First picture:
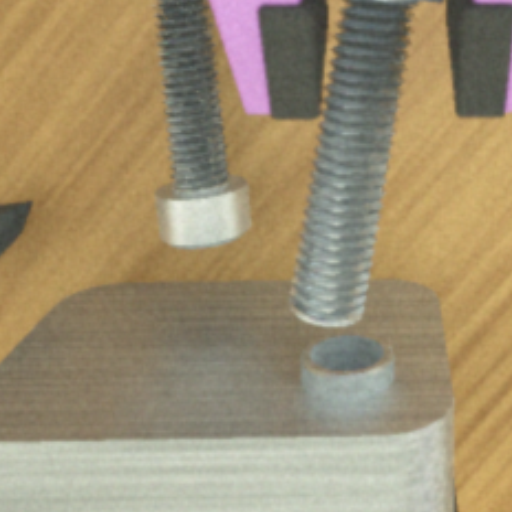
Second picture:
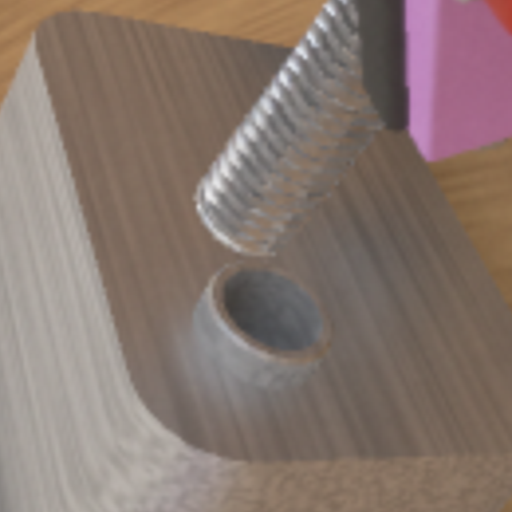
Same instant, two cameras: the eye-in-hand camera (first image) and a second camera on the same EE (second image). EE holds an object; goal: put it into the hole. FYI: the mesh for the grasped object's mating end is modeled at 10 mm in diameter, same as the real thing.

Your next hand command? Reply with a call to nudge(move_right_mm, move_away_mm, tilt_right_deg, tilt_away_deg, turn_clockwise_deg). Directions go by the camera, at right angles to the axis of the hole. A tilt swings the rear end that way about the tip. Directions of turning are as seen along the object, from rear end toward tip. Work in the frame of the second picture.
nudge(6.7, 2.2, -6, 9, 0)
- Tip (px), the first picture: (325, 309)
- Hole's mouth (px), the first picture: (347, 352)
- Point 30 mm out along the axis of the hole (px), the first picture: (343, 141)
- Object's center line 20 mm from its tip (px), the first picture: (351, 161)
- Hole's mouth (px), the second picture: (273, 308)
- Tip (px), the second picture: (244, 212)
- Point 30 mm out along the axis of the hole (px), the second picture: (419, 60)
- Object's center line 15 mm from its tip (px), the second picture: (324, 106)
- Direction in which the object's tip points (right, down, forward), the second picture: [-0.53, 0.68, 0.51]
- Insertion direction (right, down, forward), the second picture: [-0.47, 0.79, 0.38]
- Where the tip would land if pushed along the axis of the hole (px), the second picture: (202, 287)
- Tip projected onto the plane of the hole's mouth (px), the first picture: (326, 377)

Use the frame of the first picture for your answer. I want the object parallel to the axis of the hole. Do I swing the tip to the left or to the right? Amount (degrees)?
Right, 10.5°
